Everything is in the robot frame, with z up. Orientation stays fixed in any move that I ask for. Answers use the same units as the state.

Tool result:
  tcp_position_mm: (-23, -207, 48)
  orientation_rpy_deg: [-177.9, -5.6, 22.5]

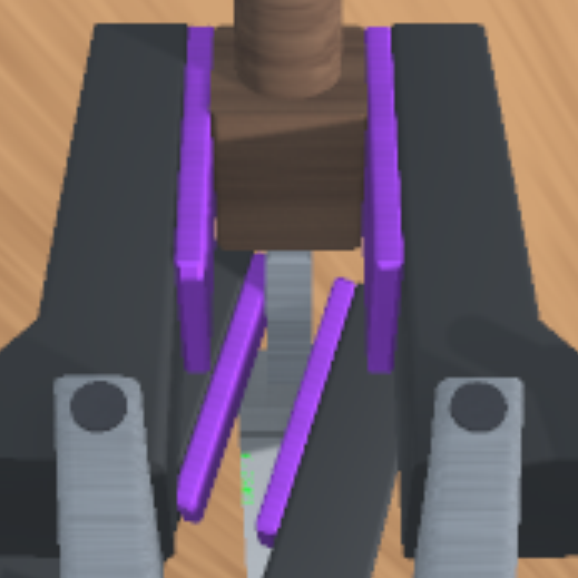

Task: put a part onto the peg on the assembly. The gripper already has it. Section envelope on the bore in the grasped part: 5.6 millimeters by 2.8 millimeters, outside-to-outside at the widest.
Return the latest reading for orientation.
[-177.9, -5.6, 22.5]
